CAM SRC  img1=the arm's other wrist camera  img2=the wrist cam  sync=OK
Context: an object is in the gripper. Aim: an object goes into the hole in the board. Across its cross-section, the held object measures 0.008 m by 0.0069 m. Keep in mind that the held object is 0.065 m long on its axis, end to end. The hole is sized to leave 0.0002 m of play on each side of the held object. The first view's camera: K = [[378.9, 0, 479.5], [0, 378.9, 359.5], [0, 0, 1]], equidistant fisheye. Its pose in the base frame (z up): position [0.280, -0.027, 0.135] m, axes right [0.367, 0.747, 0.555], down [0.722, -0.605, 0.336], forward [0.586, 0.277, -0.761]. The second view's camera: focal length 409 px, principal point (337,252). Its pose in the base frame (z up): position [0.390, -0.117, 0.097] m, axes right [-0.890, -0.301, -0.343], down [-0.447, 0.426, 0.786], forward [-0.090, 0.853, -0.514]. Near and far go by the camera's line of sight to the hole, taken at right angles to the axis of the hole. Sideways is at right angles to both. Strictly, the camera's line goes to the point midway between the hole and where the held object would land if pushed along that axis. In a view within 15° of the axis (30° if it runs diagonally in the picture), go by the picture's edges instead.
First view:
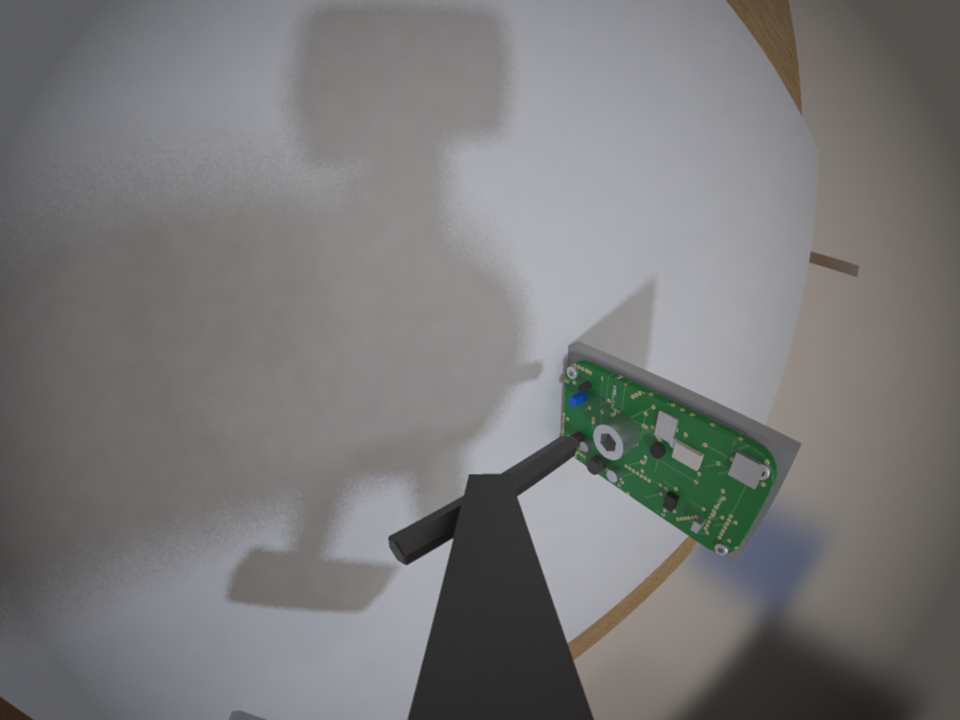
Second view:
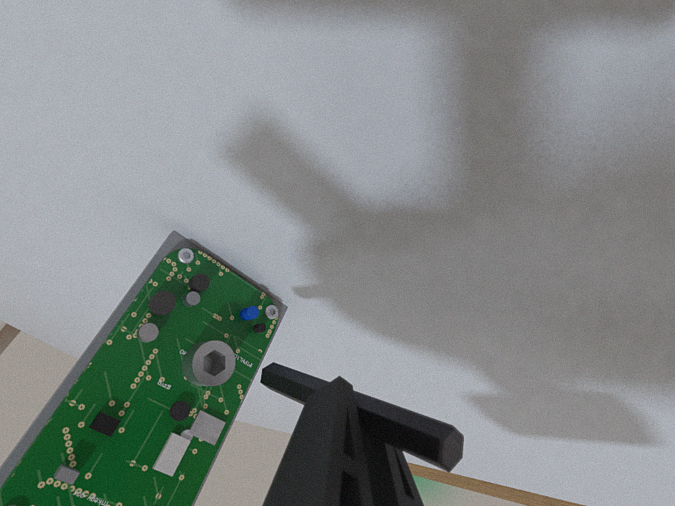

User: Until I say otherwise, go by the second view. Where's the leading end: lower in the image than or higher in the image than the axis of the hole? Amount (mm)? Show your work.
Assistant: Leading end at (270,375), hole at (214,363)
Gap along the axis ≈ 21.3 mm
Pushed straight in, it lands at (240,375)
Its miss has a component of 13.9 px down in the image
Scale that way ≈ 3.1 px/mm
Offset = 13.9 / 3.1 = 4.5 mm
Answer: 4.5 mm lower
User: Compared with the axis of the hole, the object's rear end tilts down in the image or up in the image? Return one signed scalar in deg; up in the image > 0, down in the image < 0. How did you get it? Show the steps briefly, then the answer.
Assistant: Leading end at (270,375)
50 mm back along its center line: (391,424)
If it were straight, that would be at (385,373)
The difference has a component of 51.8 px down in the image
At about 5.13 px/mm, that's 51.8 / 5.13 = 10.1 mm
Its rear end leans asin(10.1 / 50) = 12° that way, so its leading end points up in the image
Answer: -12
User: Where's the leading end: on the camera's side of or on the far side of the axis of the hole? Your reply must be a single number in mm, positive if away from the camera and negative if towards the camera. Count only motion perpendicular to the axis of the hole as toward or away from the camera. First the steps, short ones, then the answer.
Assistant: The second view: leading end at (270,375), hole at (214,363)
The first view: leading end at (568,445), hole at (607,442)
Let g be the gap along the axis, d the offset away from the second view's camera, and s the offset downward in the second view
s ≈ 4.5 mm
In the second view it looks 16.1 mm out along the axis: 0.36 g + 0.93 d - 0.04 s = 16.1
In the first view it looks 11.2 mm out along the axis: 0.77 g - 0.28 d - 0.58 s = 11.2
Solving: g = 21.3 mm, d = 9.3 mm
Answer: 9.3
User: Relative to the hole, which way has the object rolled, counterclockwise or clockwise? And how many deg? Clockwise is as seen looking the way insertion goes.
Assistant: 4° clockwise
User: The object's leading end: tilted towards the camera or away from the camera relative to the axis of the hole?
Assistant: Towards
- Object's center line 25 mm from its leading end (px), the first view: (516,479)
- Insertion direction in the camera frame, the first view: [0.83, -0.30, 0.47]
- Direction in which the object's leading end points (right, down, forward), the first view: [0.73, -0.24, 0.64]
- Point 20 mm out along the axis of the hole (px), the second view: (240,360)
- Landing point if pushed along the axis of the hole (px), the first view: (610,419)
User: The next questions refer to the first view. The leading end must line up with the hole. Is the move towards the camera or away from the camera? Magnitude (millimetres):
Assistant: 7.9 mm away
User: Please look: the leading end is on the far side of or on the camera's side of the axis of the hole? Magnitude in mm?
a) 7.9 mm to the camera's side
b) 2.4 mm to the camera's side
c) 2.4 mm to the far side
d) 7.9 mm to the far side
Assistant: a
